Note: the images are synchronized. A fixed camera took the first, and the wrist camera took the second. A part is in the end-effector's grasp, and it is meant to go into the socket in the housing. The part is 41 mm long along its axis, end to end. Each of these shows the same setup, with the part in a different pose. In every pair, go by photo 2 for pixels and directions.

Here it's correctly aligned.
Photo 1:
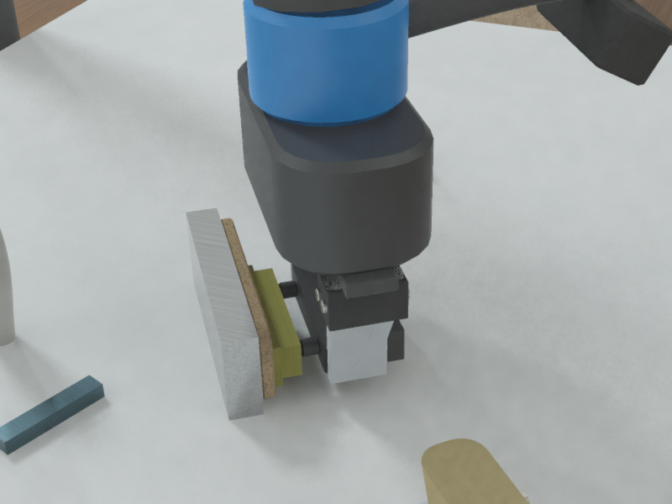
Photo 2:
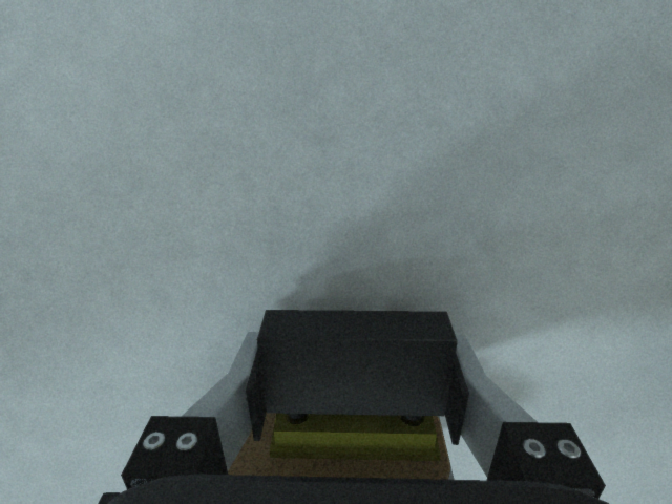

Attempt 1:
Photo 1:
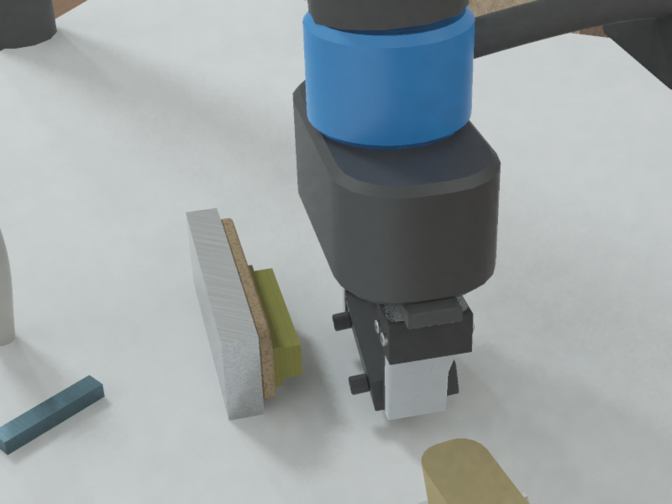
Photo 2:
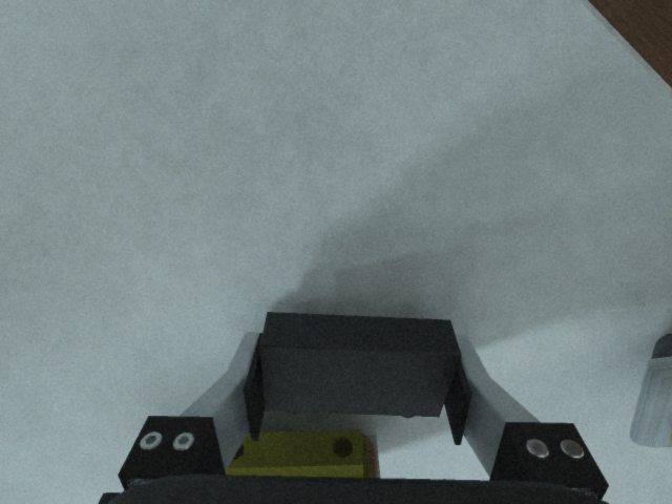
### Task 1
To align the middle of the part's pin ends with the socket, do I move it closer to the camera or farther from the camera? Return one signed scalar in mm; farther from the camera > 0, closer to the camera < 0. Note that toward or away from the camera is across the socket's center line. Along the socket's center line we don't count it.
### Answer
-1.0

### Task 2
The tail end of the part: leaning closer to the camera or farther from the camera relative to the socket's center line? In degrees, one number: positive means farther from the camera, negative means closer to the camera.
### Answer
-8

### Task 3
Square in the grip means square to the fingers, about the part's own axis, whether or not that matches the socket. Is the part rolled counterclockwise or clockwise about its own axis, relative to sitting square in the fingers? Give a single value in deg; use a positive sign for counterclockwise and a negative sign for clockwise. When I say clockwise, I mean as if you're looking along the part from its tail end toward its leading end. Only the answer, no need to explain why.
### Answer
1

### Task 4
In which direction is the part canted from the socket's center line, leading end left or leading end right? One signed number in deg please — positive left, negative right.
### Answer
4

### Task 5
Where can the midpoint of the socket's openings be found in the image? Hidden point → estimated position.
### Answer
(288, 448)
